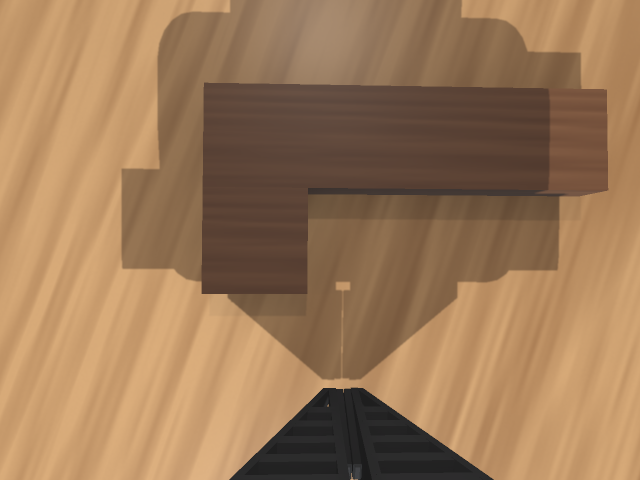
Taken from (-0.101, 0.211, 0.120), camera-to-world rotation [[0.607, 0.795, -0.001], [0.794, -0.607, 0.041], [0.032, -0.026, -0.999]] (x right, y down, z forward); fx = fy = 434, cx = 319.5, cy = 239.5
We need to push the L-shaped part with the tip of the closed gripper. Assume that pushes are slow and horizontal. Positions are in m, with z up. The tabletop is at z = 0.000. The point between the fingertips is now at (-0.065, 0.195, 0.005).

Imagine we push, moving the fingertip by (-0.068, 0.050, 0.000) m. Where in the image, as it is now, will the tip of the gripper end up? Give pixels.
(336, 80)

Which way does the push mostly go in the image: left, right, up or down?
up

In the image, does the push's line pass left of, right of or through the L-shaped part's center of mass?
Left of it

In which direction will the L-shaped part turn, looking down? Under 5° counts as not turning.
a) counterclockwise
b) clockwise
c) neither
b

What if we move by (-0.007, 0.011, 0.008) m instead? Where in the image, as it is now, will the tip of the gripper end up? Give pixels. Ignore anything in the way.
(364, 353)
